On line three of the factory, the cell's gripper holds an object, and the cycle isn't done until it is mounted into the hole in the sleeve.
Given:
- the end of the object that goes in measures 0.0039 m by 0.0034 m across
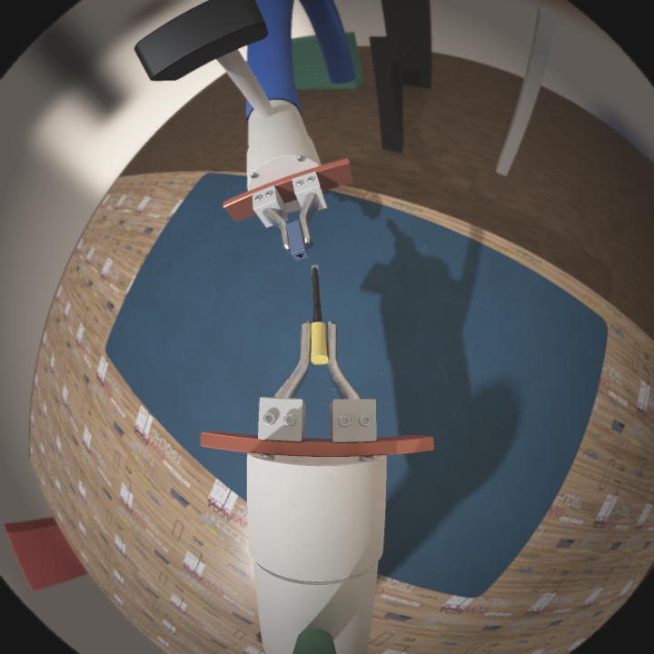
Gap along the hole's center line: 10.9 mm

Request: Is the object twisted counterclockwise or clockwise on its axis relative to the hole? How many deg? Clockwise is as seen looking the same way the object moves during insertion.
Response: Can't tell exactly from this view: somewhere between 64° clockwise and 2° counterclockwise. A closer look or another angle would help.

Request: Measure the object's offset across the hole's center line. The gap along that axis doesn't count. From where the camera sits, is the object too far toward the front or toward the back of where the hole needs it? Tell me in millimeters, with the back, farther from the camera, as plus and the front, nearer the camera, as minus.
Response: -2.5 mm

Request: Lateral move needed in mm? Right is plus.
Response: -7.0 mm

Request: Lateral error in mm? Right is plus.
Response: 7.0 mm
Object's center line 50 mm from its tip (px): [318, 341]

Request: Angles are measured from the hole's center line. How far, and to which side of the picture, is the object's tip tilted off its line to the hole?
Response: 7° to the right
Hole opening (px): [300, 255]

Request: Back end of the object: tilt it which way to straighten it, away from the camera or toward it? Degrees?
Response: Away from the camera, 18°

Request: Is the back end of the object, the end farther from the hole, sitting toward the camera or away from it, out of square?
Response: Toward the camera
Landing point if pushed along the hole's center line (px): [311, 250]
